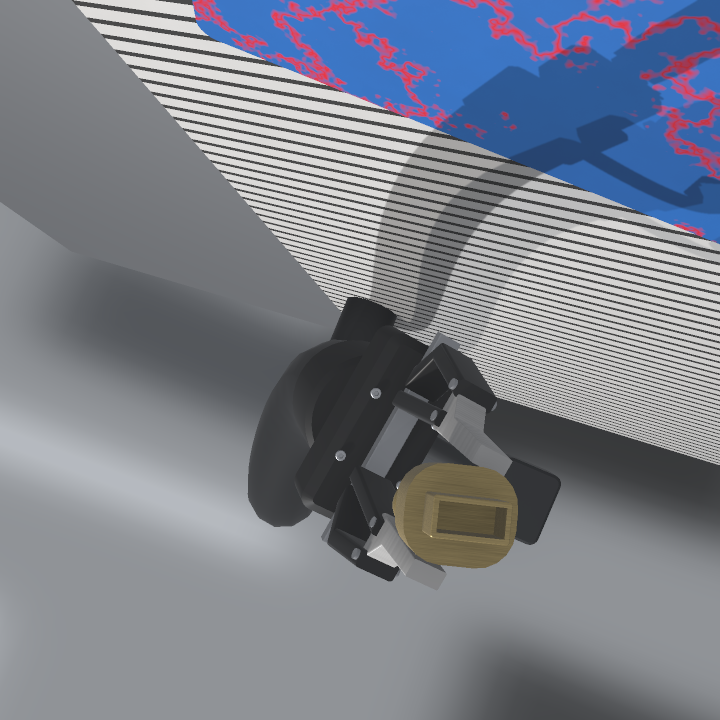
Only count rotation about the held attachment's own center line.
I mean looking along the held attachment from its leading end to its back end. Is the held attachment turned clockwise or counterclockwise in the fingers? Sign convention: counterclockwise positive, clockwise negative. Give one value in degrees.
+22
